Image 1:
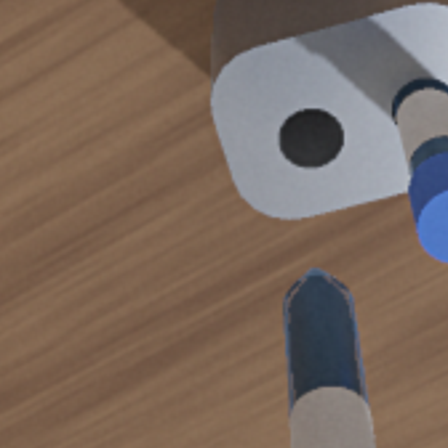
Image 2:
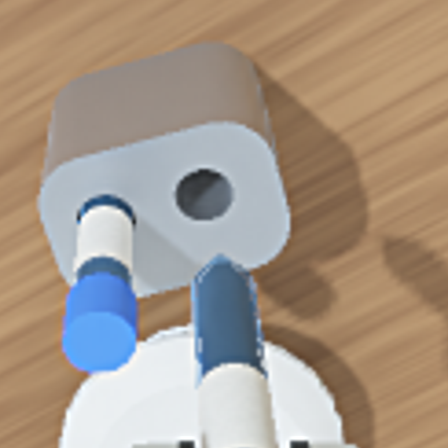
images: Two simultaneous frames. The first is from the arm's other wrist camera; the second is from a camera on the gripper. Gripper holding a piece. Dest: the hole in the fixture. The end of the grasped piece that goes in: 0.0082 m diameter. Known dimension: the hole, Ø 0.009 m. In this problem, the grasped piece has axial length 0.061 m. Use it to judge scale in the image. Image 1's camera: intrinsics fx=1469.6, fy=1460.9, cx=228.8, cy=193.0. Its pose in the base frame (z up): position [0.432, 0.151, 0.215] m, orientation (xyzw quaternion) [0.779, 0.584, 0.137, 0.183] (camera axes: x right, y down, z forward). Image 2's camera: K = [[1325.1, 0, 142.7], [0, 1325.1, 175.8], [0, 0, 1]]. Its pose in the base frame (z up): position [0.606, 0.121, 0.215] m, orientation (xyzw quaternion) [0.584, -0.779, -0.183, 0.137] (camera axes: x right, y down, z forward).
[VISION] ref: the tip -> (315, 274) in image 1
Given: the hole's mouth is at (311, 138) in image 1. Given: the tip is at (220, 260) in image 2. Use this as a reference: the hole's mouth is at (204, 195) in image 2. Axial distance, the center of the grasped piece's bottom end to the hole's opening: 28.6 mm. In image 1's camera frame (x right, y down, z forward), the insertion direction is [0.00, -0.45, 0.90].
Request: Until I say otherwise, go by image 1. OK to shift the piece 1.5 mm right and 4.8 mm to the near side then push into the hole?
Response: Yes. It's already straight, so go ahead.
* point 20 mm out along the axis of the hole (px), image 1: (319, 205)
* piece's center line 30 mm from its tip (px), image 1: (330, 420)
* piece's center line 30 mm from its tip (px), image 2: (233, 394)
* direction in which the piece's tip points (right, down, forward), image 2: [0.00, -0.45, 0.90]
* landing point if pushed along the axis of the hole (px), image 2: (210, 166)
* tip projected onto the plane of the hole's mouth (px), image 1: (304, 171)
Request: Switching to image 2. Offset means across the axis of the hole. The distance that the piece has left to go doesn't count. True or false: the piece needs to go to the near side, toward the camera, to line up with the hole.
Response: False
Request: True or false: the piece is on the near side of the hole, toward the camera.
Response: True
